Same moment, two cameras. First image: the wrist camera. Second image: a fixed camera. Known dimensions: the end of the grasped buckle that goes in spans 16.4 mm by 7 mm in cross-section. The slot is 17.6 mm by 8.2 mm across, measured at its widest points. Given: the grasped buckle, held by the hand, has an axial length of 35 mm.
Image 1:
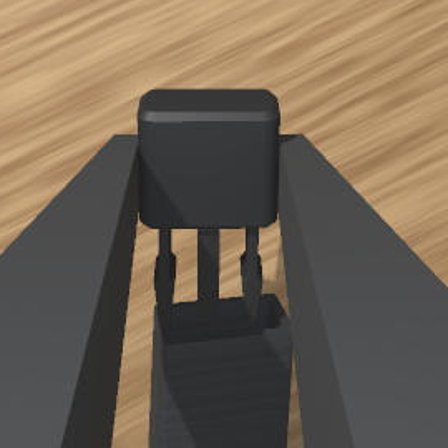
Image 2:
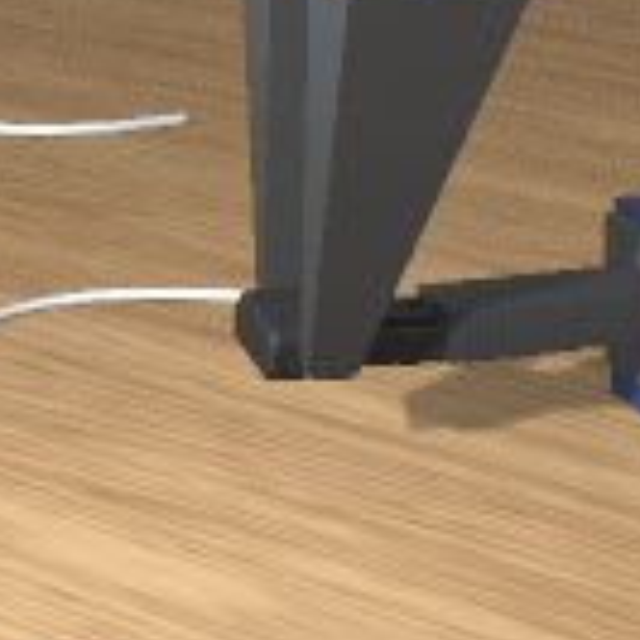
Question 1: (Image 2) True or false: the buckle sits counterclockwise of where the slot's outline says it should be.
False.

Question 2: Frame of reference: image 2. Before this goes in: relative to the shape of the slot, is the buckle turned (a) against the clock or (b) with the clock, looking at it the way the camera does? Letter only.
b

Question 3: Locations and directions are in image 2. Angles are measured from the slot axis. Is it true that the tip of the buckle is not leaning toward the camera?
Yes

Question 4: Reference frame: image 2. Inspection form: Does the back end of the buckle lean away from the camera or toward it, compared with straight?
The back end leans 5.0° toward the camera.

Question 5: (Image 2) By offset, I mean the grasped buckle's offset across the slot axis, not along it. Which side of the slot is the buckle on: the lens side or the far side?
the lens side

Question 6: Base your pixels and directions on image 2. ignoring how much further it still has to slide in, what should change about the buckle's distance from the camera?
make it farther

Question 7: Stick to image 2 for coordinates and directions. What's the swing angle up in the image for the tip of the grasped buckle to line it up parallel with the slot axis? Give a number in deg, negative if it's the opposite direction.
3.7

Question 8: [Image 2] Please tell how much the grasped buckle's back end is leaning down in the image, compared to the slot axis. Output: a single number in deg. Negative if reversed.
-3.7

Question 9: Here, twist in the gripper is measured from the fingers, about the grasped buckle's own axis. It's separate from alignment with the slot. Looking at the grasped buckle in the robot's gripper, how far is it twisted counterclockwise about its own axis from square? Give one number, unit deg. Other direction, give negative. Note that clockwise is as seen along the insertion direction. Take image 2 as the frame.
0.0

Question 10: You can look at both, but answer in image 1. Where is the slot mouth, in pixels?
[223, 317]

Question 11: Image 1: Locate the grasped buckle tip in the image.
[208, 311]

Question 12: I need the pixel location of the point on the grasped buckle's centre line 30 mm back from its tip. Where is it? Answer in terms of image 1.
[208, 134]

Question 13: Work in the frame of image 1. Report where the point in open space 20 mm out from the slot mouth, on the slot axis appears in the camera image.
[229, 196]

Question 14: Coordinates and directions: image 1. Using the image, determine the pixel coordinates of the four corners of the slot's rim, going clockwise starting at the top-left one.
[162, 308], [269, 298], [285, 327], [172, 339]

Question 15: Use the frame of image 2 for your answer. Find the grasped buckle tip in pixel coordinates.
[431, 328]

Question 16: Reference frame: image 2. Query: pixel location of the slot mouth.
[433, 324]

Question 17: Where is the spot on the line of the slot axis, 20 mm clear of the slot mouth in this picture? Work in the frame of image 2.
[330, 335]

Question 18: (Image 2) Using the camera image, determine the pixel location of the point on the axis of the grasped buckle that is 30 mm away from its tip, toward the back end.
[279, 334]

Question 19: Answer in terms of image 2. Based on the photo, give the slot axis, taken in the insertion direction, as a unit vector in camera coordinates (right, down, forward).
[0.88, -0.05, 0.47]

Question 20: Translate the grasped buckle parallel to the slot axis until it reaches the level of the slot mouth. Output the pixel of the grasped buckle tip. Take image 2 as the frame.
[437, 327]

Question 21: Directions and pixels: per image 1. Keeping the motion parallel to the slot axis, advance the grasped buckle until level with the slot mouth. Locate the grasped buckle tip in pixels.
[207, 319]
